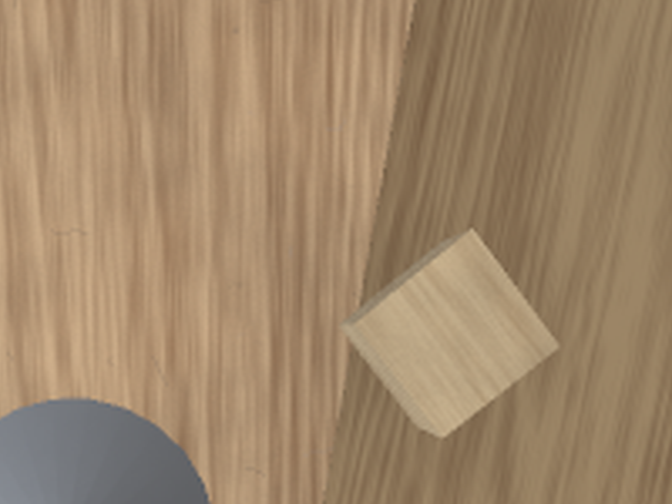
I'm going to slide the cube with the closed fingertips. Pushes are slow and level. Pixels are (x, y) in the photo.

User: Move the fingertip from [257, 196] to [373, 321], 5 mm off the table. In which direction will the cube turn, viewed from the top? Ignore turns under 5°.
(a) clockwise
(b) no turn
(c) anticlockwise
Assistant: c
